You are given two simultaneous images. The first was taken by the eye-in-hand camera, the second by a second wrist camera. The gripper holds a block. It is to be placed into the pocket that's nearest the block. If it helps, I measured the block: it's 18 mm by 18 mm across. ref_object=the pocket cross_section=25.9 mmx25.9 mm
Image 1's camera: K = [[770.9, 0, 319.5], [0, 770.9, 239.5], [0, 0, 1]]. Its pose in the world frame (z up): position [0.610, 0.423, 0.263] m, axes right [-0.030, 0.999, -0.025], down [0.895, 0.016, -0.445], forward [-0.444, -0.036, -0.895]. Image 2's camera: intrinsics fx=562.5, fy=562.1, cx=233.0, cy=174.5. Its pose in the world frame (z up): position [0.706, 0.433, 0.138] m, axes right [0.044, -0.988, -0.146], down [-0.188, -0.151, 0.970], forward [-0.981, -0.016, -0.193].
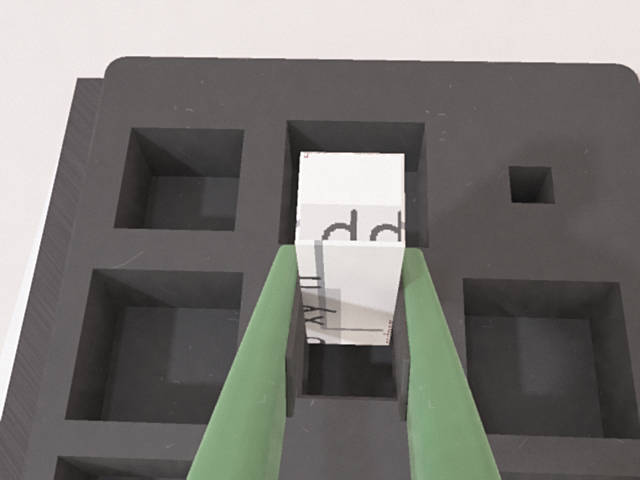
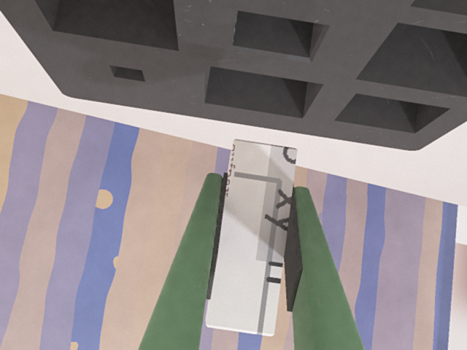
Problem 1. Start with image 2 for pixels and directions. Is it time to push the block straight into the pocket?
Yes. It's lined up and straight, so guide it straight in.
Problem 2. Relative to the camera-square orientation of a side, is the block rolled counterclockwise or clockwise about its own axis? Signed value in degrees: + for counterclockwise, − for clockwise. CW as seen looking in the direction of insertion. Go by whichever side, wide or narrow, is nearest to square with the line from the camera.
-4
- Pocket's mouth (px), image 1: (350, 348)
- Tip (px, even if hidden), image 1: (349, 307)
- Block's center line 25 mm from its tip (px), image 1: (349, 261)
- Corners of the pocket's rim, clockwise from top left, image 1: (305, 303), (398, 305), (398, 396), (301, 393)
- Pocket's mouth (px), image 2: (275, 38)
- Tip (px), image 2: (262, 150)
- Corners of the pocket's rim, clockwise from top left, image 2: (236, 12), (325, 26), (308, 61), (232, 48)
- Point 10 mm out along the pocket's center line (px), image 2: (271, 68)
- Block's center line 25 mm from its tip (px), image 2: (250, 234)
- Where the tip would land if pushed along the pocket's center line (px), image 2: (278, 35)
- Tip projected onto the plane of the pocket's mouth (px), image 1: (347, 356)
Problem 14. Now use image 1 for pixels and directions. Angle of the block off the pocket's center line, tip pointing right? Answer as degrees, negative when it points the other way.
0
